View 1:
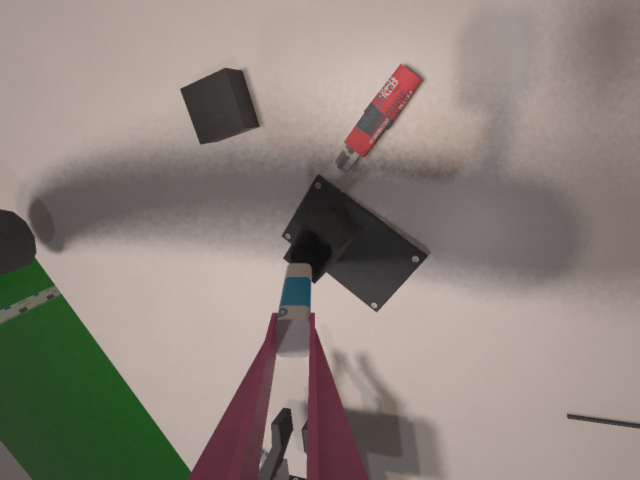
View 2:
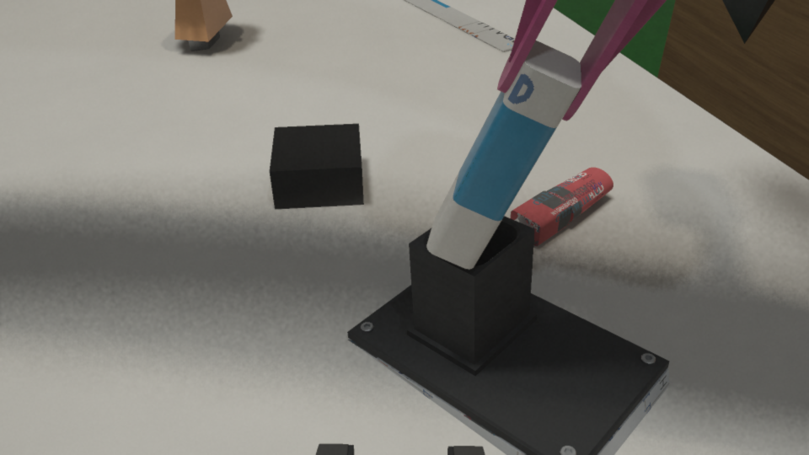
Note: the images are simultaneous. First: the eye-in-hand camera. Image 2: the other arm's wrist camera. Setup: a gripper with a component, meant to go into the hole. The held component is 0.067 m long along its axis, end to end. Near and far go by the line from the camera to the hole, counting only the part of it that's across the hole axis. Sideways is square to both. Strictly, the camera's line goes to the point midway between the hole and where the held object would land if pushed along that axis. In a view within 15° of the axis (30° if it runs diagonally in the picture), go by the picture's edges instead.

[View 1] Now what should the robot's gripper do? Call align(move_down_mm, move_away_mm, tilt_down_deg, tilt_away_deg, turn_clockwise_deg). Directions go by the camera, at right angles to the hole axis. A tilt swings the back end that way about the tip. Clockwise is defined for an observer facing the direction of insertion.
align(-7.7, -13.7, -16, 19, 32)
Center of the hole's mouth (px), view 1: x=309, y=253
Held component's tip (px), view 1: x=299, y=278
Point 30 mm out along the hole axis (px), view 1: x=288, y=271
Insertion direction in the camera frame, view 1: [0.41, -0.30, 0.86]
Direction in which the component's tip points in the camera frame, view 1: [0.00, -0.31, 0.95]
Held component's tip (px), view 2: x=453, y=241
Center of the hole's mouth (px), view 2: x=472, y=236
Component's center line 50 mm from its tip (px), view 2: x=525, y=113
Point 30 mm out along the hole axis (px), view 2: x=471, y=160
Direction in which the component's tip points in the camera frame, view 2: [-0.36, 0.73, 0.58]
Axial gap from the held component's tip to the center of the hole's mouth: 8 mm
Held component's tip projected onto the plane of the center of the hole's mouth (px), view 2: x=454, y=262
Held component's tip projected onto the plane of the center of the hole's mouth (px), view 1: x=304, y=273
